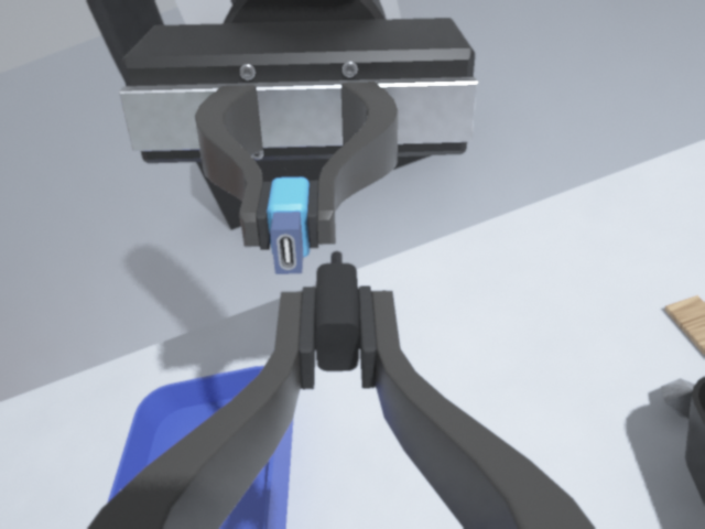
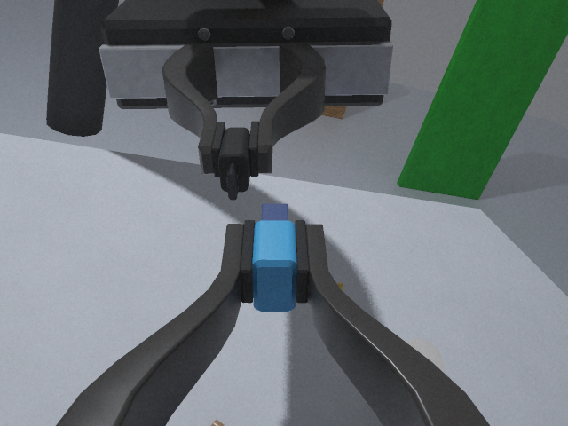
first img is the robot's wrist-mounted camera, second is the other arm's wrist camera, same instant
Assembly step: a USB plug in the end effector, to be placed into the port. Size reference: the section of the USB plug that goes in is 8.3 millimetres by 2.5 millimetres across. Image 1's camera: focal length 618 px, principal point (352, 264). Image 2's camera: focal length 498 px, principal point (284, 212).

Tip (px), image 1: (336, 266)
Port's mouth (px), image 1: (286, 252)
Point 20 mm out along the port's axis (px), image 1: (280, 305)
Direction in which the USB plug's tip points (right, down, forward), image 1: [-0.03, -0.57, 0.82]
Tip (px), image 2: (231, 187)
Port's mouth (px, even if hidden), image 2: (274, 223)
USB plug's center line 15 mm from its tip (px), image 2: (235, 160)
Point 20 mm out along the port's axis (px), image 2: (275, 182)
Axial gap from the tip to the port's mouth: 11.4 mm
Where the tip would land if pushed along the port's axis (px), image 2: (228, 212)
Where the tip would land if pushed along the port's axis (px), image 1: (336, 238)
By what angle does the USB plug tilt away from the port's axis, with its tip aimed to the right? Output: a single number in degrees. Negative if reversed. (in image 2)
0
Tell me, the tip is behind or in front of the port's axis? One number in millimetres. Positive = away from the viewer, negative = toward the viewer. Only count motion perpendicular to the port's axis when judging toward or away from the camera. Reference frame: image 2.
-2.5
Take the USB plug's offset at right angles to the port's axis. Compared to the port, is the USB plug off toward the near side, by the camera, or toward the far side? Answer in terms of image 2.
Toward the near side, 2.5 mm.
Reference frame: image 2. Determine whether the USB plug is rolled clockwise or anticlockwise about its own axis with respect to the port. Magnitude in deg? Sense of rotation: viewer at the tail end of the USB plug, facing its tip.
1° clockwise
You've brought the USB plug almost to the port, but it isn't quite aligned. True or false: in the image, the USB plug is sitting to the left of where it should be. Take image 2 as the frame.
True
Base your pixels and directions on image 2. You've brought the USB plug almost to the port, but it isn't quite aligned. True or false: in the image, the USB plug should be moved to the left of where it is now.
False
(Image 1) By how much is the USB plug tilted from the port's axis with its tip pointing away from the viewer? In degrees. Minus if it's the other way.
-1
